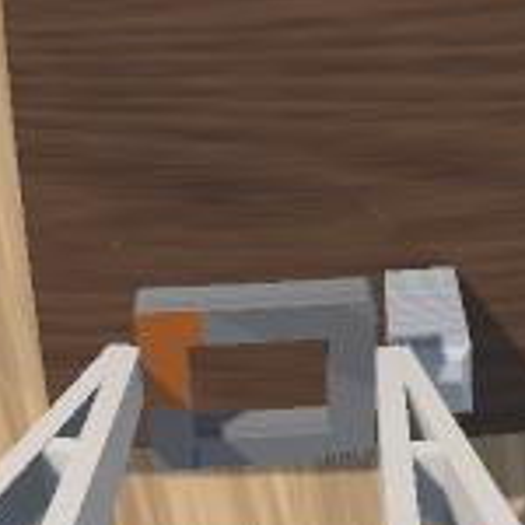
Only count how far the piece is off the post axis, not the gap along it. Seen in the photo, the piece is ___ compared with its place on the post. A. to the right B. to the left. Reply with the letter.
B
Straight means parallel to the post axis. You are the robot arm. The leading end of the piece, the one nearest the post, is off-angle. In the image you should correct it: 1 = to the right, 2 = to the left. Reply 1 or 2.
1
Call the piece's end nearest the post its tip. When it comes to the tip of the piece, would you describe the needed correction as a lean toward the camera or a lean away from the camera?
Away
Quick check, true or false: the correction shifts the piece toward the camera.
False
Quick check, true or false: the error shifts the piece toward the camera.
True
